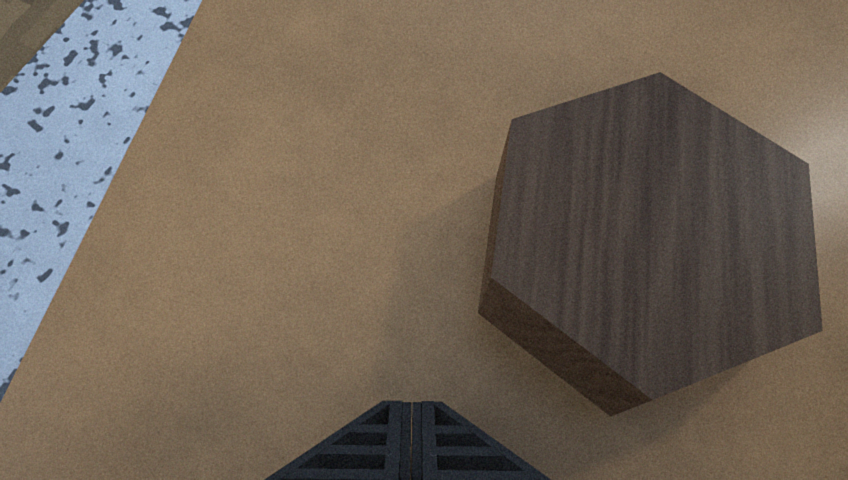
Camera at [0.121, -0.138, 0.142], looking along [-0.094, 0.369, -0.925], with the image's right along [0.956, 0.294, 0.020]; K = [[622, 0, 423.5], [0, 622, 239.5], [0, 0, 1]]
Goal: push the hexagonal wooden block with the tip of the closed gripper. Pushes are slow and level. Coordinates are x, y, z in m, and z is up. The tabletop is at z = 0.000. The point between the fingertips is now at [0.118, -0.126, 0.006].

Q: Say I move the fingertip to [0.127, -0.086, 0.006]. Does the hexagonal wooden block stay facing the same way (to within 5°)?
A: No.

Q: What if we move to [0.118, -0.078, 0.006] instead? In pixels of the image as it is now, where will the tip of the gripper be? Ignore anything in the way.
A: [472, 231]

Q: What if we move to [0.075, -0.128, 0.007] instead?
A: [214, 381]
